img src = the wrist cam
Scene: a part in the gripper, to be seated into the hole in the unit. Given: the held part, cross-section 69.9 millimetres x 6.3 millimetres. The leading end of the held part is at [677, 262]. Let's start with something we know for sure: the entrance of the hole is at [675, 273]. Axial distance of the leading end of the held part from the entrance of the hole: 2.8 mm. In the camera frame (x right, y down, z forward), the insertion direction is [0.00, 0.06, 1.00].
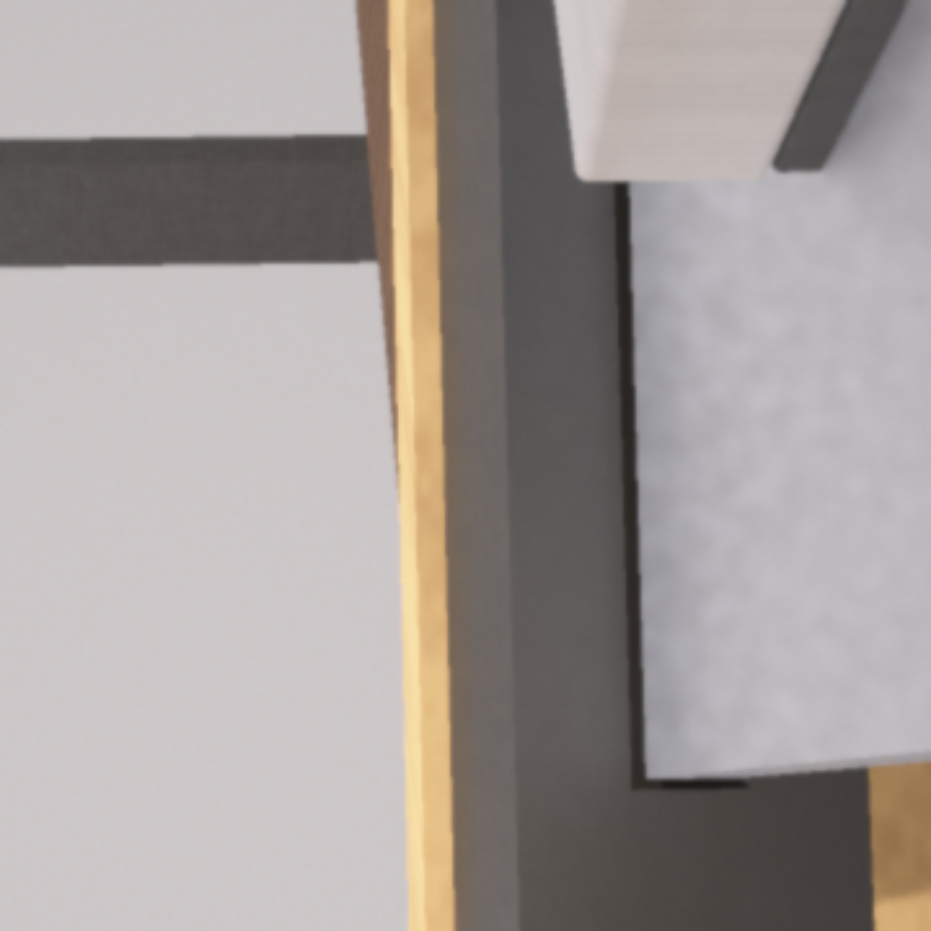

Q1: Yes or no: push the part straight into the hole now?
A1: Yes. It's lined up and straight, so guide it straight in.
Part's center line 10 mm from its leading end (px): [724, 208]
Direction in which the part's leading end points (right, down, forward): [0.00, 0.05, 1.00]
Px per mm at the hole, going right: 14.4
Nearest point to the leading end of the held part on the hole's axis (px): [687, 259]
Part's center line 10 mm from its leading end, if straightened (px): [724, 207]
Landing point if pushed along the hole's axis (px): [666, 276]
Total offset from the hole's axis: 1 mm
